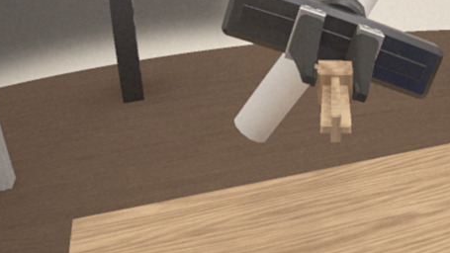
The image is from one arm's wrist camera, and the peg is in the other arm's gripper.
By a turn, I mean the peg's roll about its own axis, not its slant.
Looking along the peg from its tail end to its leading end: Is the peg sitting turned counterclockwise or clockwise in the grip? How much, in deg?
19° clockwise
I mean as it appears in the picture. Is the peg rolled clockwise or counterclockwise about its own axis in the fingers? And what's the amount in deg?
19° counterclockwise
